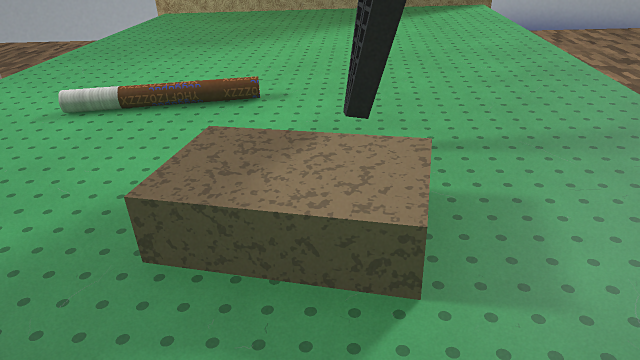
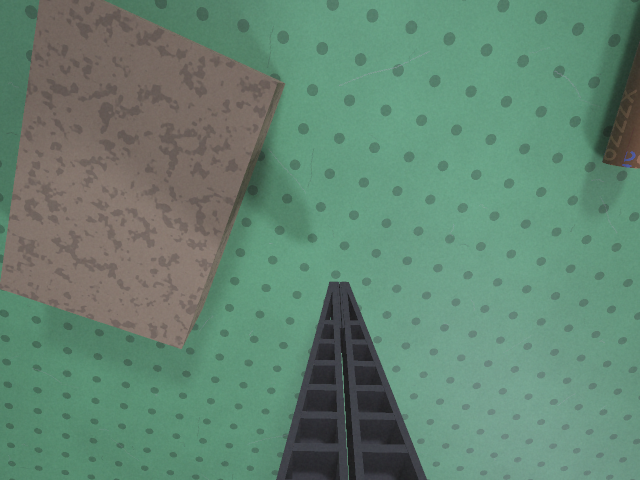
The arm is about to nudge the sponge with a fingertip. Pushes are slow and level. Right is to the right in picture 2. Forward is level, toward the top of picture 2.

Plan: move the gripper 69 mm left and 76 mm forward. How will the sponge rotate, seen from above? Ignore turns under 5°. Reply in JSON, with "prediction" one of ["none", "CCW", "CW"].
{"prediction": "CCW"}
